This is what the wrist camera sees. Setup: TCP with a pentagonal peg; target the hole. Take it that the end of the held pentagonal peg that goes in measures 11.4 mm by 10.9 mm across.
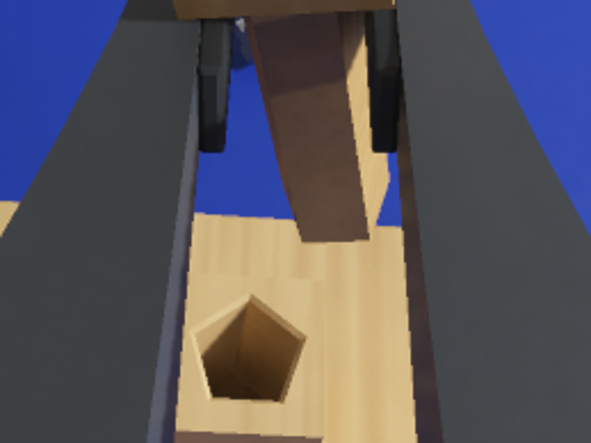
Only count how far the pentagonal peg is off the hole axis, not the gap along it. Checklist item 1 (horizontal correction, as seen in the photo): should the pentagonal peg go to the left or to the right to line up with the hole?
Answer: Left

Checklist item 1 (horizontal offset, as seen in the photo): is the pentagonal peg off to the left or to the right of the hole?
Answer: Right

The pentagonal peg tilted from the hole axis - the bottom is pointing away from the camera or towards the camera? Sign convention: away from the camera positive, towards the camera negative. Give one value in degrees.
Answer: 5

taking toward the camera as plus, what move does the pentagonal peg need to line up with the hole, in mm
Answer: +1.5 mm

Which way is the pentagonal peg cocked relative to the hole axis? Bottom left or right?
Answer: right

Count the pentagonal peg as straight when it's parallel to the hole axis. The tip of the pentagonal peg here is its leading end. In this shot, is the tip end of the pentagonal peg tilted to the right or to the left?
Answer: It's tilted to the right.
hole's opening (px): (247, 352)
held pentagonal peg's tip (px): (335, 198)
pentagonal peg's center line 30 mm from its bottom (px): (309, 51)
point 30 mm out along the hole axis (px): (274, 242)
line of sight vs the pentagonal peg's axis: 26°
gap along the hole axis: 40.5 mm
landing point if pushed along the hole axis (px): (289, 352)
